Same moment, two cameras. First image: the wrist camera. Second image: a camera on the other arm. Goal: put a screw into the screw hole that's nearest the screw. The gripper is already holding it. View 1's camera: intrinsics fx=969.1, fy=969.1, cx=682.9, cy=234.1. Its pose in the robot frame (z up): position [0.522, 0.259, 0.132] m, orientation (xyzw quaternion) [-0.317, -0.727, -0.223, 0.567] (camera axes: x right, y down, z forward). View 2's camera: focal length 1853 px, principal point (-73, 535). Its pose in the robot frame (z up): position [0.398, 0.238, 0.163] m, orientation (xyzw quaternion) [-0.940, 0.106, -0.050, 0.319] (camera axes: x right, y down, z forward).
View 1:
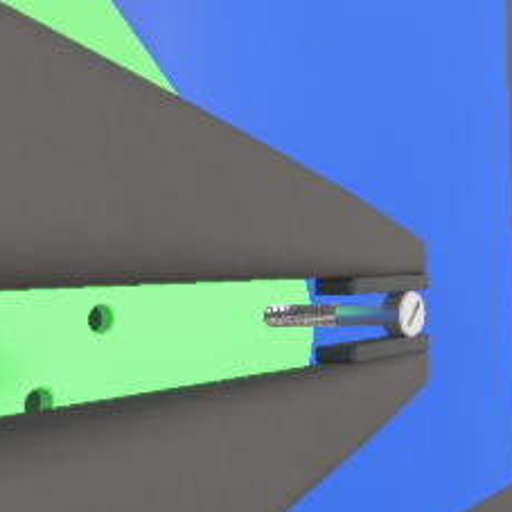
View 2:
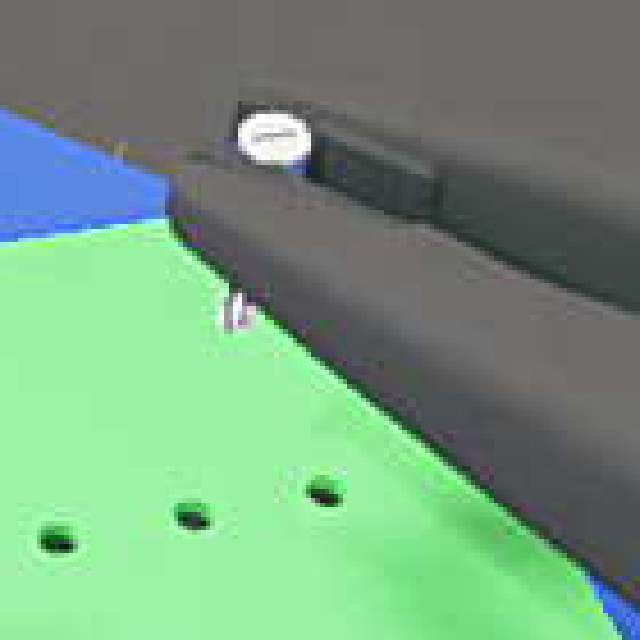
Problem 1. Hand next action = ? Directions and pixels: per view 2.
It's lined up and straight, so slide it straight in.
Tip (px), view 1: (269, 316)
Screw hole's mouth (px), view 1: (101, 319)
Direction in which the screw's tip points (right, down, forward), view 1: [-0.97, 0.04, 0.26]
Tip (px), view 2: (233, 323)
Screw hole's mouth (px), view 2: (194, 514)
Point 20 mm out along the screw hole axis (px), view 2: (225, 375)
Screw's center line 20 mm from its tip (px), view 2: (273, 143)
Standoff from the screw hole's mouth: 26.4 mm
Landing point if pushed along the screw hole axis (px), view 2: (191, 512)
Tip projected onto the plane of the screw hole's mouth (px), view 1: (103, 318)
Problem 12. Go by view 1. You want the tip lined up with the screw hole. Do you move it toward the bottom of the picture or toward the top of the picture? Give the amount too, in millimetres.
0.0 mm
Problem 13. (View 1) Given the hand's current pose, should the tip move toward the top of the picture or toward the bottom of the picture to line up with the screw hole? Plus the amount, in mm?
0.0 mm
